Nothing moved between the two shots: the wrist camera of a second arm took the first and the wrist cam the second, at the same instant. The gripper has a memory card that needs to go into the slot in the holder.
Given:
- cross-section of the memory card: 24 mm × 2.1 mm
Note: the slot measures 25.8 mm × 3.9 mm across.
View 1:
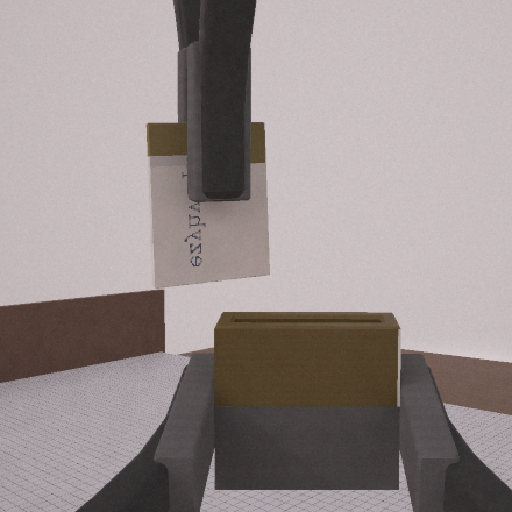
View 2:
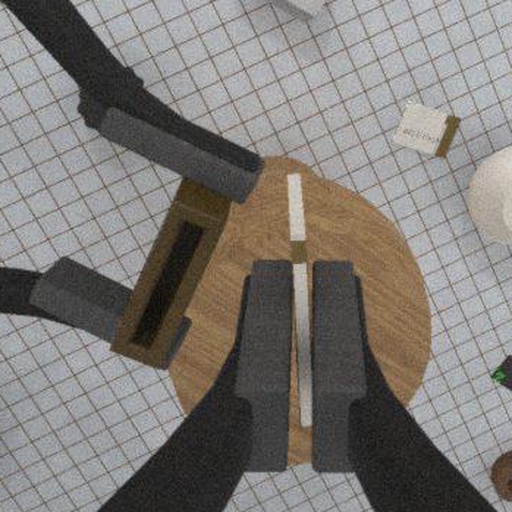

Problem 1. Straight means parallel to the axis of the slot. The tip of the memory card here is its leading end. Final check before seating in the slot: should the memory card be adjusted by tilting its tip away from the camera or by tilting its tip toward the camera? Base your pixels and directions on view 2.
It should be adjusted by tilting its tip 2° toward the camera.
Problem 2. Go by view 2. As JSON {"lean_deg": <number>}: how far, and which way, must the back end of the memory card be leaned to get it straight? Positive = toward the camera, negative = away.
{"lean_deg": -2}
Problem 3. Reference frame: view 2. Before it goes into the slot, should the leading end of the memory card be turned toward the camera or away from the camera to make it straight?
toward
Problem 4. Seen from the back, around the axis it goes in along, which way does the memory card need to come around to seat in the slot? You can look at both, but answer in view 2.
Clockwise
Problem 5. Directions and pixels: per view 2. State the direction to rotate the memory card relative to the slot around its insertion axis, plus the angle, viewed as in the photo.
clockwise, 27°
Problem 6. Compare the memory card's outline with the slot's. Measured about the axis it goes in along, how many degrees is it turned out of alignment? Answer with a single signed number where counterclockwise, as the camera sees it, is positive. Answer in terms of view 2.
+27 degrees
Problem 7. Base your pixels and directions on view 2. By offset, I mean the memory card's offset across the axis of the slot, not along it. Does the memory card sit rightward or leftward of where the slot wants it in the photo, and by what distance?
Rightward, 20.6 mm
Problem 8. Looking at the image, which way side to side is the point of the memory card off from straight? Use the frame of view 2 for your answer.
Left
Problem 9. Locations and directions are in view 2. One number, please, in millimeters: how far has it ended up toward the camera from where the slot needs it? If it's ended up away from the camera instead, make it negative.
+14.9 mm
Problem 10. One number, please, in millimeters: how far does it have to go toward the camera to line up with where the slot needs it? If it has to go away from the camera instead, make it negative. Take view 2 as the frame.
-14.9 mm
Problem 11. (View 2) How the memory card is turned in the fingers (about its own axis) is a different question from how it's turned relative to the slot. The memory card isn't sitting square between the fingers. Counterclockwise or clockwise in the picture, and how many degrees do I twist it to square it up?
Clockwise, 3°
